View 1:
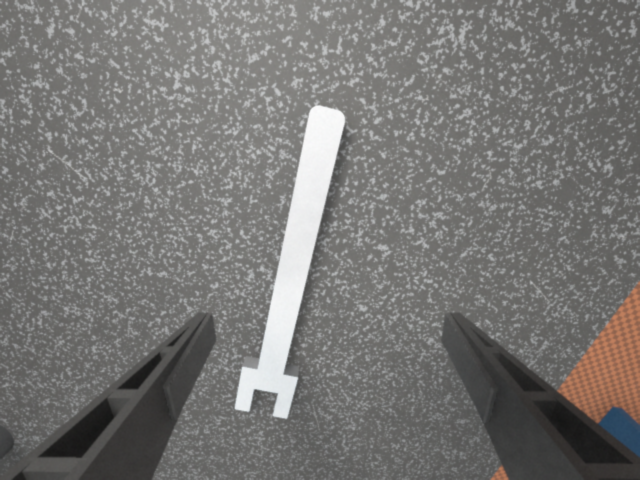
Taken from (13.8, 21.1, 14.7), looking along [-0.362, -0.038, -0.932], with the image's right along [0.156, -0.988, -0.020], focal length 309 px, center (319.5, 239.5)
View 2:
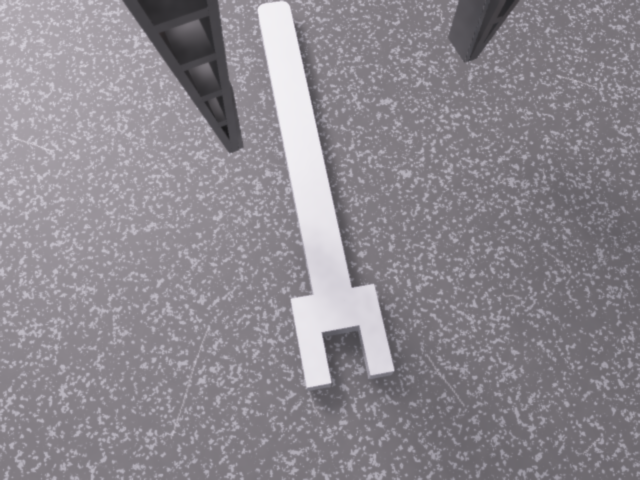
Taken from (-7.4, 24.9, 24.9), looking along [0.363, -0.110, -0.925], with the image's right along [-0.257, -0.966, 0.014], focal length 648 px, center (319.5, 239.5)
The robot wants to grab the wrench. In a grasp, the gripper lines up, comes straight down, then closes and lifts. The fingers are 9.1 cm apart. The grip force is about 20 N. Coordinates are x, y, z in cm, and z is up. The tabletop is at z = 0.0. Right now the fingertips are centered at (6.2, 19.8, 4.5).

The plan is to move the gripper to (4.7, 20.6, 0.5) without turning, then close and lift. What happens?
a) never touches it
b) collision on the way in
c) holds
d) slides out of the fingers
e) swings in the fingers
c

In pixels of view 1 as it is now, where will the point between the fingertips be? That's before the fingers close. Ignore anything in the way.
(308, 301)
